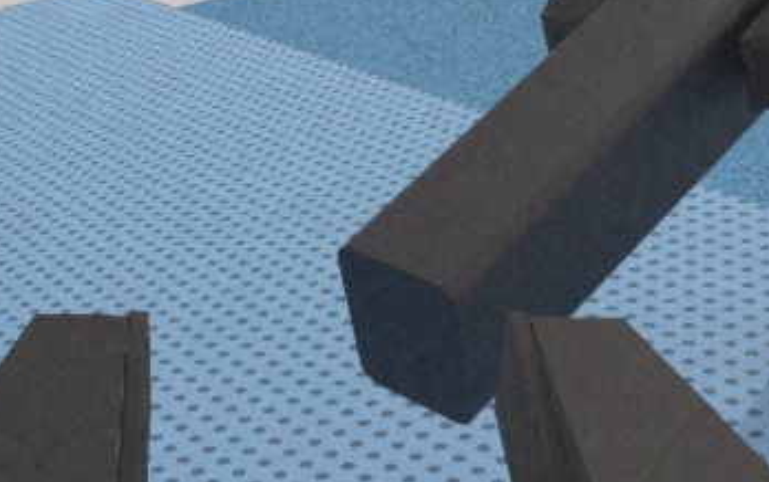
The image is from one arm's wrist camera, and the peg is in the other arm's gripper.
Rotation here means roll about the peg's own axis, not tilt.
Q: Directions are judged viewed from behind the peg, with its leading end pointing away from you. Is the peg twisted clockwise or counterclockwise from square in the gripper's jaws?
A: counterclockwise

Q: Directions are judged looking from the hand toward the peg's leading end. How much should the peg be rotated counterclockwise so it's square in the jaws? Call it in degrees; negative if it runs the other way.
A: -8.6
